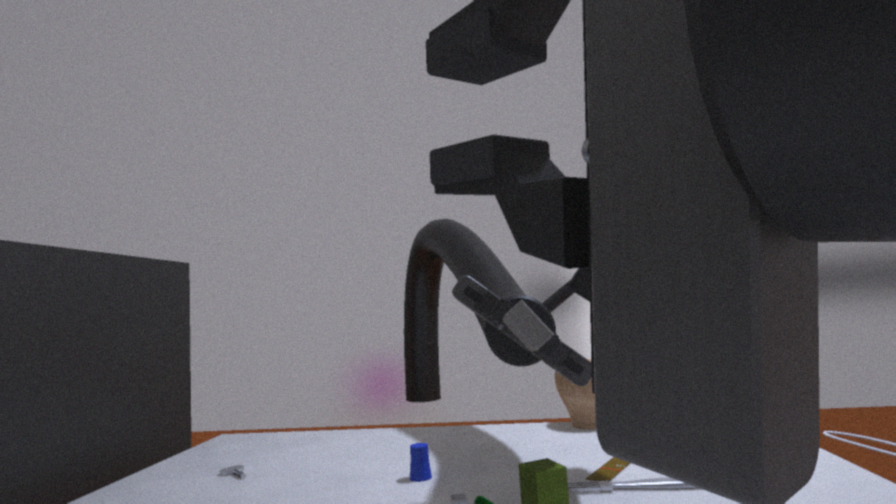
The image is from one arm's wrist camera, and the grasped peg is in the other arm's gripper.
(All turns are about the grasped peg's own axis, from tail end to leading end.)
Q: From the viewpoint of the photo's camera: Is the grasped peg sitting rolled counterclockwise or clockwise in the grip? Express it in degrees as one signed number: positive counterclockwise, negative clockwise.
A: -12
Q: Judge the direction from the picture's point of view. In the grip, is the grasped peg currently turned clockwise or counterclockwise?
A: Clockwise
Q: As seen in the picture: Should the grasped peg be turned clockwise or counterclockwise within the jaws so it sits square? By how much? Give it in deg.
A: Counterclockwise, 12 degrees
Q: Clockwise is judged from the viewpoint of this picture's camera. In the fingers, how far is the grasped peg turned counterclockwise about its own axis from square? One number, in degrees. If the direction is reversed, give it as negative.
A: -12
